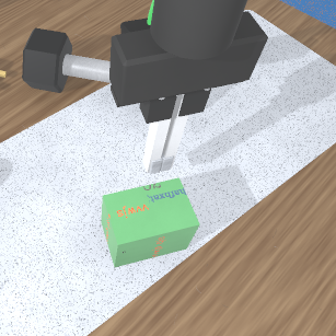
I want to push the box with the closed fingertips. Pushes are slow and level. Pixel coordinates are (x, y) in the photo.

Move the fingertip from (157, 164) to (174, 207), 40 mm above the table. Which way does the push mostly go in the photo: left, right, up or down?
down

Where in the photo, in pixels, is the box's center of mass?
(146, 223)

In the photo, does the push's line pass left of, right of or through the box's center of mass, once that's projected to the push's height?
Right of it

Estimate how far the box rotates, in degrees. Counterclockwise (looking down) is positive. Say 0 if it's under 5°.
-28
